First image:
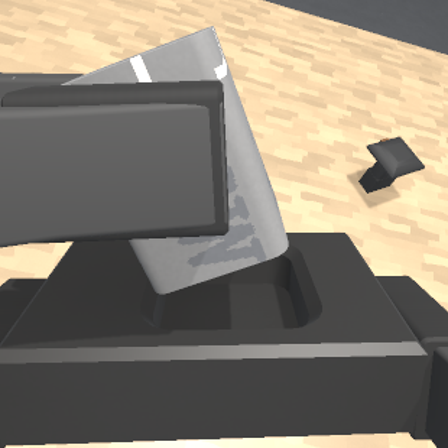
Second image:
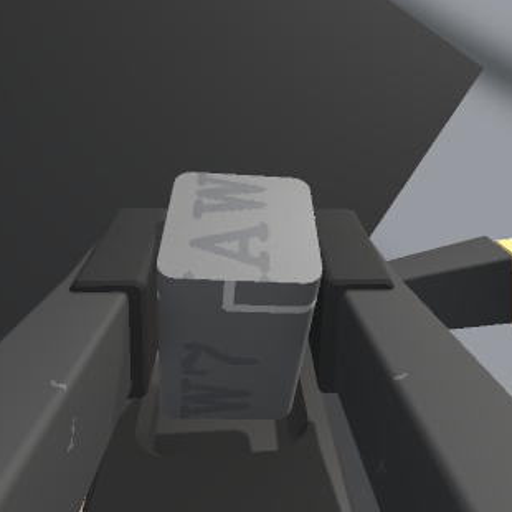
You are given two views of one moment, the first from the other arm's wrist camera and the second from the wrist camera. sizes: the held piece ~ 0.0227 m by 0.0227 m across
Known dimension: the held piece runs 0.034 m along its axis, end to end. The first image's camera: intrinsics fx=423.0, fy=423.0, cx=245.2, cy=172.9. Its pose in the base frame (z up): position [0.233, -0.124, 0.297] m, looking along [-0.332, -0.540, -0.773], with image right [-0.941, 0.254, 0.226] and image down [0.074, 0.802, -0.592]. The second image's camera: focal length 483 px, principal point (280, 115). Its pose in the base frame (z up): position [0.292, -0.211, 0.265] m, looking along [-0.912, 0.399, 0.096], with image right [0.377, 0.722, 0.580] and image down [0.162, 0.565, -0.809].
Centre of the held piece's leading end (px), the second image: (228, 355)
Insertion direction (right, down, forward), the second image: [-0.03, 0.99, 0.16]
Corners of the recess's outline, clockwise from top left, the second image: (164, 346), (283, 342), (300, 438), (143, 447)
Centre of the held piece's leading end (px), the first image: (221, 239)
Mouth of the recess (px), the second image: (224, 387)
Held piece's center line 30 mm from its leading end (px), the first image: (151, 77)
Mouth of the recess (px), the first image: (230, 276)
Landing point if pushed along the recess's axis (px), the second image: (228, 394)
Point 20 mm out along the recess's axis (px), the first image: (232, 173)
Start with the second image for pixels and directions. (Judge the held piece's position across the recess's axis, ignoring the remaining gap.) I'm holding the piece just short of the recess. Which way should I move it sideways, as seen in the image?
Left.
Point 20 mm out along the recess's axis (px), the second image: (225, 291)
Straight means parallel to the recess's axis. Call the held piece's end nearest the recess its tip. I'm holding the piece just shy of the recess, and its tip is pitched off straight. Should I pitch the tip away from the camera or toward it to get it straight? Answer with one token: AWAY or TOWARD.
TOWARD
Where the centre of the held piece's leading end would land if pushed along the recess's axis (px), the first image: (220, 279)
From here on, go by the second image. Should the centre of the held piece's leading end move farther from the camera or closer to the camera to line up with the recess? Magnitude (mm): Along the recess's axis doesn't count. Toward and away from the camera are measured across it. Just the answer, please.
Farther, 1.8 mm
